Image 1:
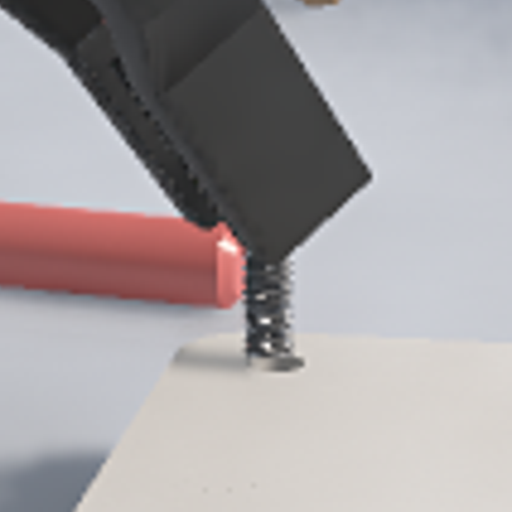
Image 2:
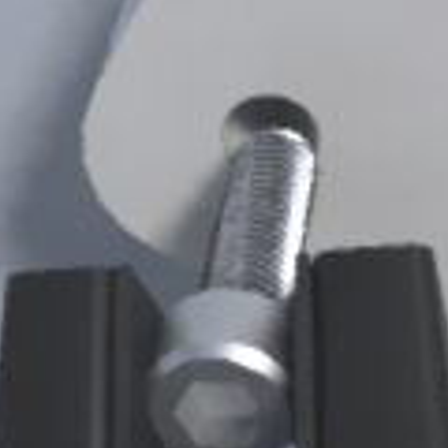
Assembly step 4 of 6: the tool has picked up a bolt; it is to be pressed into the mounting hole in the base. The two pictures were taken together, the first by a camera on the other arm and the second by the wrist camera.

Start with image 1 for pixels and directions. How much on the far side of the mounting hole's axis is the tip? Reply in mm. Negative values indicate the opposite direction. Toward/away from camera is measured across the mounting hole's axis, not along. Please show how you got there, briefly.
Image 1: tip at (268, 352), mounting hole at (275, 362)
Image 2: tip at (276, 164), mounting hole at (270, 139)
Let g be the gap along the axis, d the offset away from image 1's camera, and s the offset to the right in image 1
s ≈ -0.8 mm
In image 1 it looks 1.2 mm out along the axis: 0.95 g + 0.31 d = 1.2
In image 2 it looks 0.7 mm across the axis (right is positive): -0.98 d + 0.18 s = 0.7
Solving: g = 1.5 mm, d = -0.9 mm
Answer: -0.9
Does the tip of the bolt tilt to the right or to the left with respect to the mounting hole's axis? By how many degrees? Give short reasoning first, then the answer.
Tip at (268, 352)
10 mm back along its center line: (267, 268)
If it were straight, that would be at (268, 269)
The difference has a component of 1.2 px to the left
At about 8.69 px/mm, that's 1.2 / 8.69 = 0.1 mm
Its tail end leans asin(0.1 / 10) = 1° that way, so its tip points to the right
Answer: right, 1°
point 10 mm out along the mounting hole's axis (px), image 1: (275, 280)
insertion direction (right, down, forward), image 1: [0.00, 0.92, 0.39]
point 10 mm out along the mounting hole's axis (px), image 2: (256, 217)
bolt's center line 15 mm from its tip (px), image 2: (248, 289)
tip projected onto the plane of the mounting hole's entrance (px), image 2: (278, 152)
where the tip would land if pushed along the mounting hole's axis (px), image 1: (268, 365)
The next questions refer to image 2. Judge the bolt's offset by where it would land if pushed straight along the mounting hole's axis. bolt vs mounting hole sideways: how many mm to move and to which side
0.7 mm, left
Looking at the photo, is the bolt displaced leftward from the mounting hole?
No
